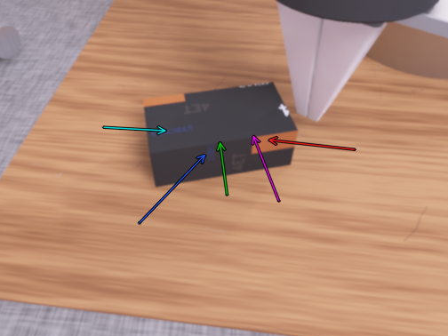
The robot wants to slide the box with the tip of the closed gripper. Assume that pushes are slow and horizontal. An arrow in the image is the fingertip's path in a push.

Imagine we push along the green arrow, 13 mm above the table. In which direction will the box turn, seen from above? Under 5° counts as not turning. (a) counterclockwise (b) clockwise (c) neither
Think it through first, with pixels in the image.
The push goes from (227, 194) to (220, 143).
In the image, it goes mostly up.
The center of mass is at (216, 132).
The push's line passes through the center of mass.
Pushing up, through the center of mass, slides it with almost no turn.
Answer: c
